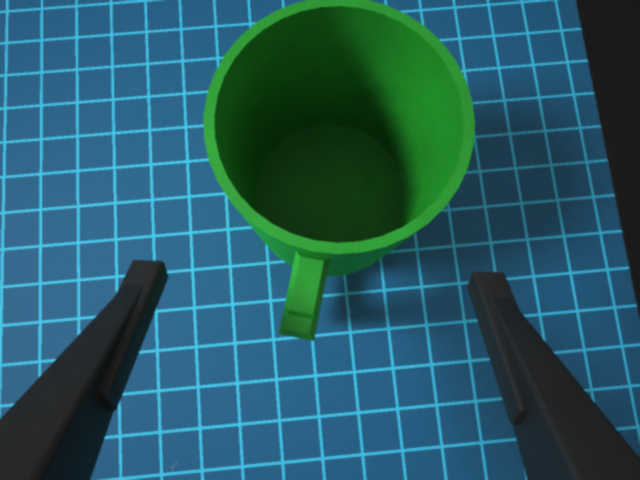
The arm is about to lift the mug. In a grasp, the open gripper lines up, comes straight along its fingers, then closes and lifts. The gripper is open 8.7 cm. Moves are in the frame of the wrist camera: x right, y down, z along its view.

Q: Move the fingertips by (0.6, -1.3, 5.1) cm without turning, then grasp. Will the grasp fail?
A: No

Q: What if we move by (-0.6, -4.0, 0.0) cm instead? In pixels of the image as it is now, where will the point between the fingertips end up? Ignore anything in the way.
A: (298, 134)

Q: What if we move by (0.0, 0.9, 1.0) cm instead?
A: (318, 299)
